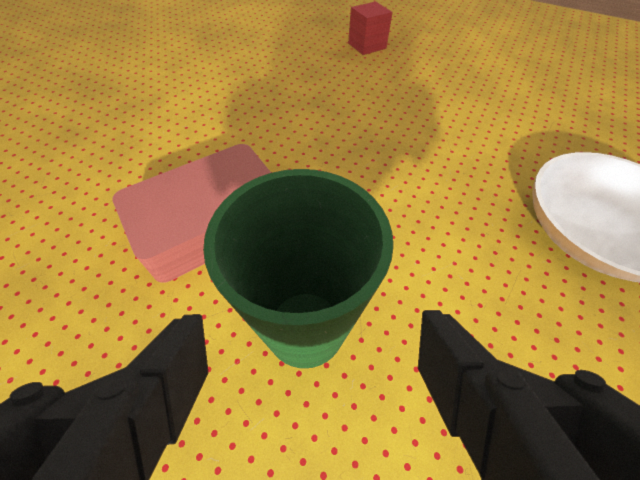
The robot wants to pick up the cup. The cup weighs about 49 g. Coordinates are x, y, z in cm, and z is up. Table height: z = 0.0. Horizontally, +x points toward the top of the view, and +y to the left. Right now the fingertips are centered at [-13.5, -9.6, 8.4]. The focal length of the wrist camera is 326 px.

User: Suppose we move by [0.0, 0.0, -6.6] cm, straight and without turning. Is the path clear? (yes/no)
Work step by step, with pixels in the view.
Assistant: Path of the gripper's tip: [313, 342] to [314, 387]
Height above the table: 8.4 cm to 1.8 cm
Nothing is in the way.
Answer: yes
